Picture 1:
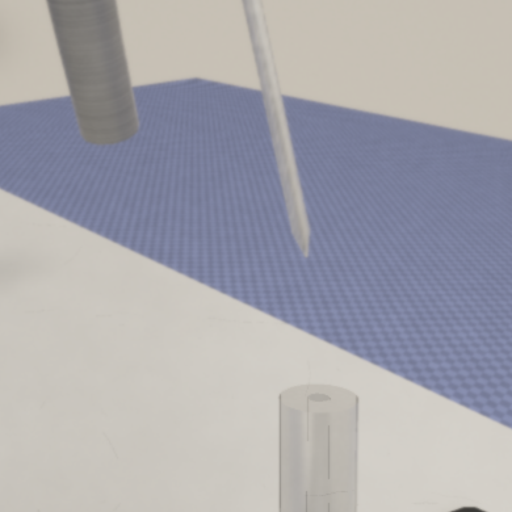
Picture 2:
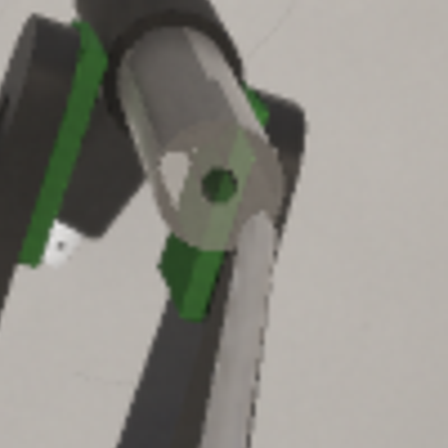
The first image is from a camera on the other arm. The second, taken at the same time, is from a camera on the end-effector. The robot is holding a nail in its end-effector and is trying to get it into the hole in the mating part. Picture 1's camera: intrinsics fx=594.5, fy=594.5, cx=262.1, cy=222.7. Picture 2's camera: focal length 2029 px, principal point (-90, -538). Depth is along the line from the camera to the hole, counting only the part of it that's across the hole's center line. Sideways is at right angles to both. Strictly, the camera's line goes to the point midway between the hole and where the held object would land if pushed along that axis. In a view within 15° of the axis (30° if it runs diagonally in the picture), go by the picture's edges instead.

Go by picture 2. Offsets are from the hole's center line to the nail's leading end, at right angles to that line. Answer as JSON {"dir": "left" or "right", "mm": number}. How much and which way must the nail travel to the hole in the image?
{"dir": "left", "mm": 2.2}

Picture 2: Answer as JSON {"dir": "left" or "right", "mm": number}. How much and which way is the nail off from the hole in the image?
{"dir": "right", "mm": 2.2}

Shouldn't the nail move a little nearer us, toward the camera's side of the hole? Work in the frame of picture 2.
No

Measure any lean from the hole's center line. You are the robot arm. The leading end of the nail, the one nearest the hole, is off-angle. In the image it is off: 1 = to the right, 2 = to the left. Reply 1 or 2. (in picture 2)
1
